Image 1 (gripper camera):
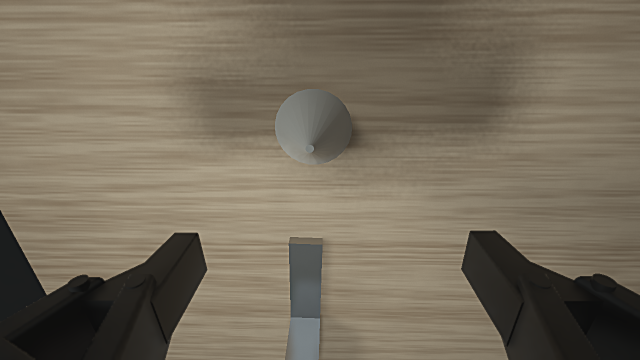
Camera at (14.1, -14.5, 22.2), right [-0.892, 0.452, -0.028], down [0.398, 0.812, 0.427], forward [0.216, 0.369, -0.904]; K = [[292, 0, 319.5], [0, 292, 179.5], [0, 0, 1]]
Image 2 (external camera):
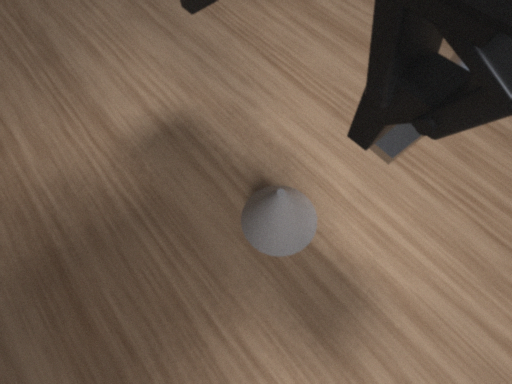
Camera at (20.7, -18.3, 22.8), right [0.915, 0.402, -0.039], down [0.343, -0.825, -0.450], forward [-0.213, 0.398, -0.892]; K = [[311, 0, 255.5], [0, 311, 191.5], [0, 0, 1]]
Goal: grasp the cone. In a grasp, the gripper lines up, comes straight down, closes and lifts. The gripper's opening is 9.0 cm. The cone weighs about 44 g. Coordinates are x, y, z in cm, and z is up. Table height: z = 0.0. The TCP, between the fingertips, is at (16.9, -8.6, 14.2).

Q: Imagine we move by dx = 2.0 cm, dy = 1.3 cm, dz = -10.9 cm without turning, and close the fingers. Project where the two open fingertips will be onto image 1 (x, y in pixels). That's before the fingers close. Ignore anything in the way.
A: (250, 176) and (376, 175)

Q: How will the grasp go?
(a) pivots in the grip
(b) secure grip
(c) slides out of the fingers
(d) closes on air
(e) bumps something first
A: d

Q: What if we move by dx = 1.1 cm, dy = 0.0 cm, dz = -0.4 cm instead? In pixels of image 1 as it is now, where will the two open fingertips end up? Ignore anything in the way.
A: (183, 257) and (429, 255)

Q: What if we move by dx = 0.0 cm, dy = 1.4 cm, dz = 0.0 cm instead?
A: (226, 280) and (476, 280)
